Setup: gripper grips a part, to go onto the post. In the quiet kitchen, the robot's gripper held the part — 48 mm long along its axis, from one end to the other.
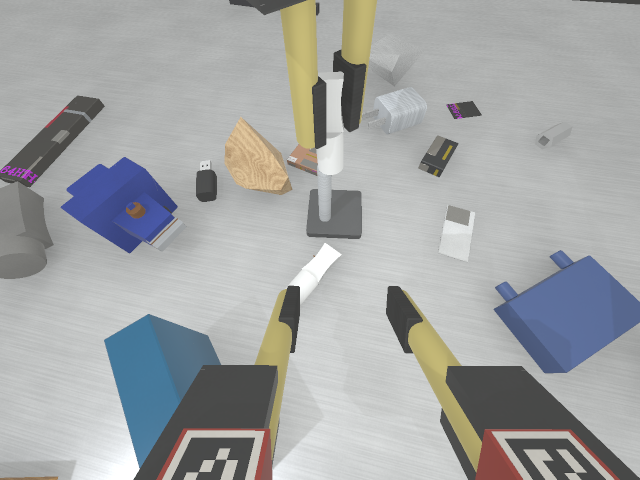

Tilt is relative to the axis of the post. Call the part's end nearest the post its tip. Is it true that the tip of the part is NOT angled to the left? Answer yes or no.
yes

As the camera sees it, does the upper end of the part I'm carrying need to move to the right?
Yes

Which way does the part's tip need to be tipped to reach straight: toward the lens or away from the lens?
Away from the lens, by 4°.

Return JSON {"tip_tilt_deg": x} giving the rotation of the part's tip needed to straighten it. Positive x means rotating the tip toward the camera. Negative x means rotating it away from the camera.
{"tip_tilt_deg": -4}

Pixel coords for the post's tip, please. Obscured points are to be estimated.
[324, 167]

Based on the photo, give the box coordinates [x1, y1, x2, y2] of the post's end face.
[316, 161, 331, 173]

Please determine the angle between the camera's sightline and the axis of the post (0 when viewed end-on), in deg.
43°

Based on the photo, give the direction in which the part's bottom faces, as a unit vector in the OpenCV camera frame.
[0.08, 0.51, 0.85]

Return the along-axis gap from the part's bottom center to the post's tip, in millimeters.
1.4 mm

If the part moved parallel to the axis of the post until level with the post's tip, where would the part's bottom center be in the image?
[330, 167]

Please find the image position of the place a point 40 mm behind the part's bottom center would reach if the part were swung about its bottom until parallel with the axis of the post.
[332, 99]
